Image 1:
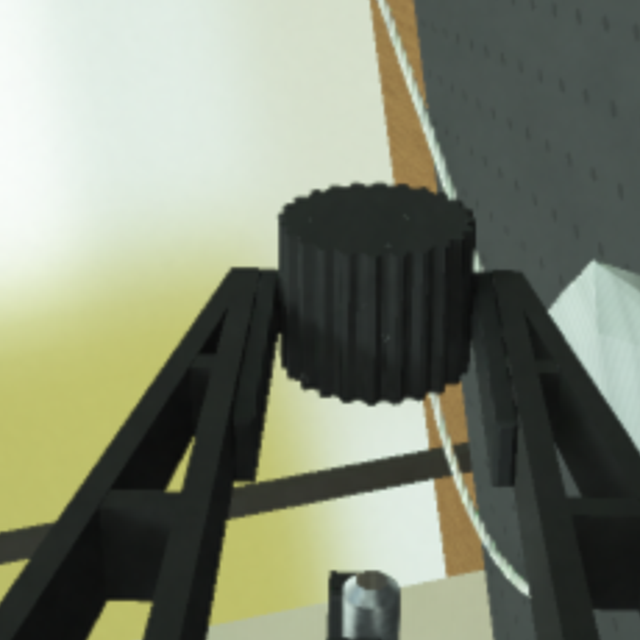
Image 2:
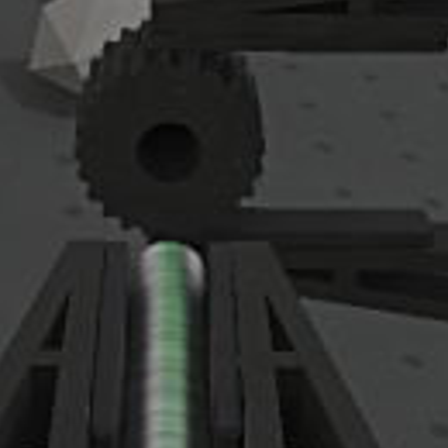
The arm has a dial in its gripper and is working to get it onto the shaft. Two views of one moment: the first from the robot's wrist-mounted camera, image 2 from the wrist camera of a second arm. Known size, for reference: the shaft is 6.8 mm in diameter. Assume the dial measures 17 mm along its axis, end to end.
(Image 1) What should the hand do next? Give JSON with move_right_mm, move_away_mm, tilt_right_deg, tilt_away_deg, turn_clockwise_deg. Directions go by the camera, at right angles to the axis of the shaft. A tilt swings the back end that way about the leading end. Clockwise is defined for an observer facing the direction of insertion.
{"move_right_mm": 0.0, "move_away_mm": 0.0, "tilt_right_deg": 0, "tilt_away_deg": 0, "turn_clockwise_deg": 0}
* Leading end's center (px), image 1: [374, 358]
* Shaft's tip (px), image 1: [372, 580]
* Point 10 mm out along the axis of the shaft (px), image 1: [373, 508]
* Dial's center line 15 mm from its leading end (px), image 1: [376, 232]
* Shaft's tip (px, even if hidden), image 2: [168, 269]
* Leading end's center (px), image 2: [169, 152]
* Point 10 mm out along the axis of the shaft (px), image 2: [168, 225]
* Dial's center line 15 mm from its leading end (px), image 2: [169, 105]
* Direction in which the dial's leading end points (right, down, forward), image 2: [0.00, 0.36, -0.93]
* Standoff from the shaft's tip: 30 mm
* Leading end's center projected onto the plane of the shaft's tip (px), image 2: [168, 269]
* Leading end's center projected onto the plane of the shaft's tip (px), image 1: [372, 580]
